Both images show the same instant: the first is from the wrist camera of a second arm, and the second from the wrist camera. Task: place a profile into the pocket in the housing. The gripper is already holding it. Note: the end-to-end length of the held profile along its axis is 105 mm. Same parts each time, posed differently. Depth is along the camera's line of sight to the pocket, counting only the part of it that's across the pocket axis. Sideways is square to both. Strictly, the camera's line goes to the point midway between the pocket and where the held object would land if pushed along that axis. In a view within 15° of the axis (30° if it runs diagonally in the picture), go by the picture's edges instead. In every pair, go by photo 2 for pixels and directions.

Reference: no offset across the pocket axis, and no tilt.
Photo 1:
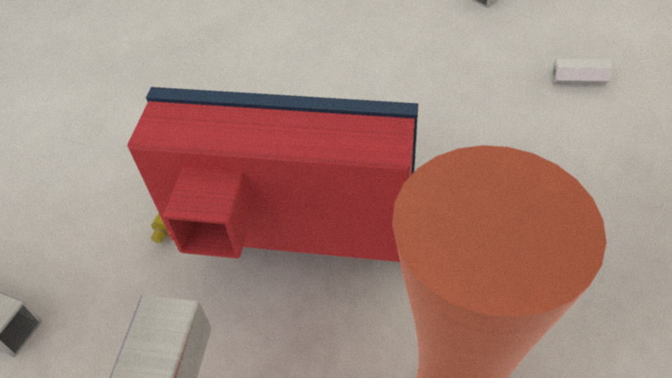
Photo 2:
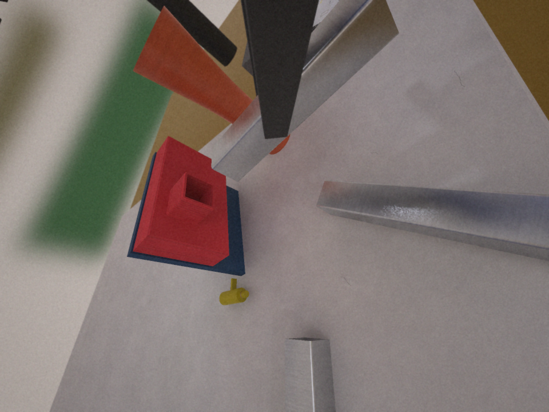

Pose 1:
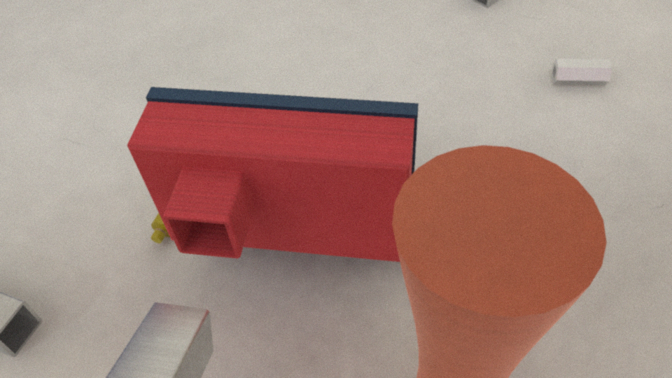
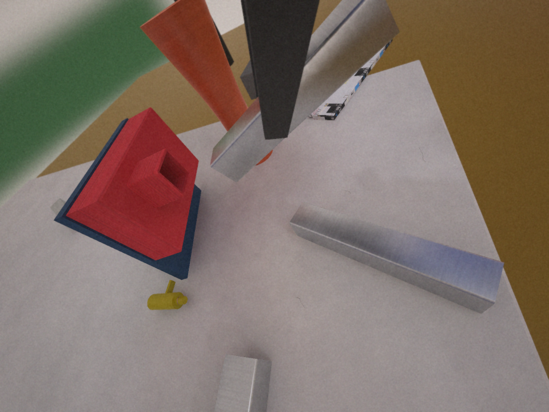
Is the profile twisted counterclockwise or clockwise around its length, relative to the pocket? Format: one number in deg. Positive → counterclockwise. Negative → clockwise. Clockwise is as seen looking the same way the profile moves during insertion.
-1.6

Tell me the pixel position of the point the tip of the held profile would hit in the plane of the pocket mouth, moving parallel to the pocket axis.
(185, 182)

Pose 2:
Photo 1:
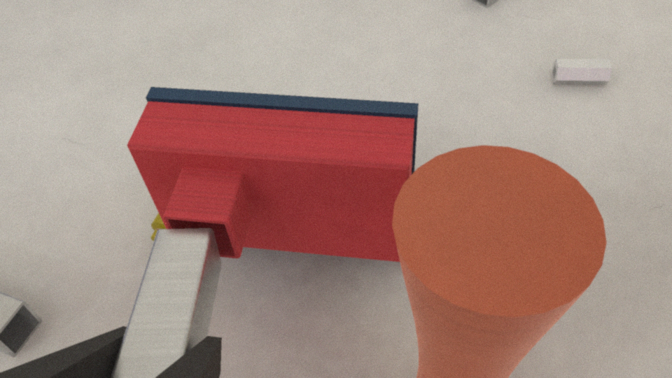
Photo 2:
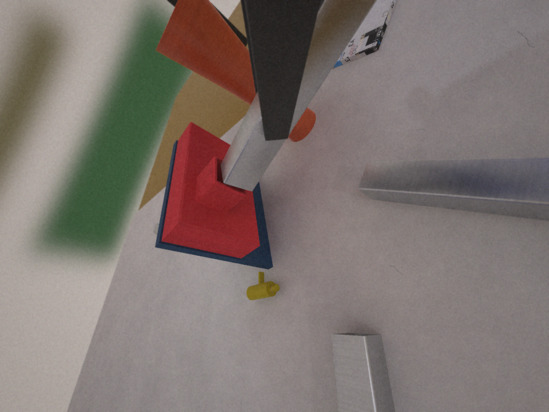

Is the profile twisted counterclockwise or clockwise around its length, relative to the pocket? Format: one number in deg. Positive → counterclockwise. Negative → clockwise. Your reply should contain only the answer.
0.1

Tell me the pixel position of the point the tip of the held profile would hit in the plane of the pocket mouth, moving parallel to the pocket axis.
(233, 180)

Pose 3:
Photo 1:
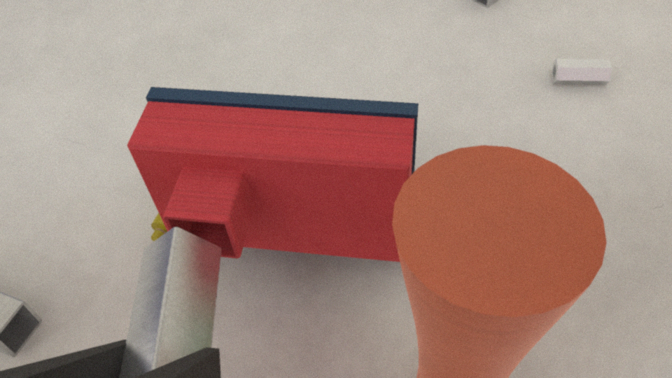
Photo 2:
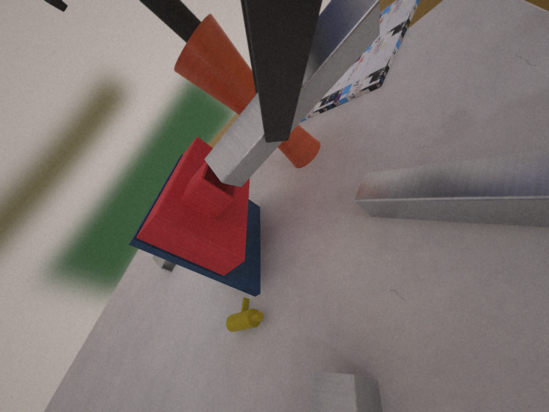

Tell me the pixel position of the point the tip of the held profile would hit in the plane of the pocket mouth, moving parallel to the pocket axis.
(217, 180)

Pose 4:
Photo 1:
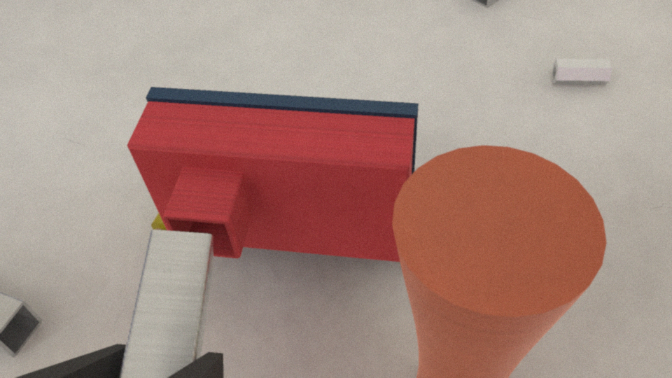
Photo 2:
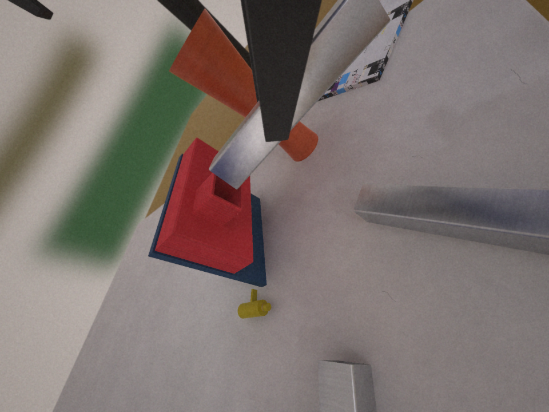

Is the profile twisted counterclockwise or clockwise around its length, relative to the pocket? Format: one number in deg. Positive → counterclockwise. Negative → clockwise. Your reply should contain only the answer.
-11.9

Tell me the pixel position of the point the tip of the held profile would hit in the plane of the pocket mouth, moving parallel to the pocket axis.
(214, 183)
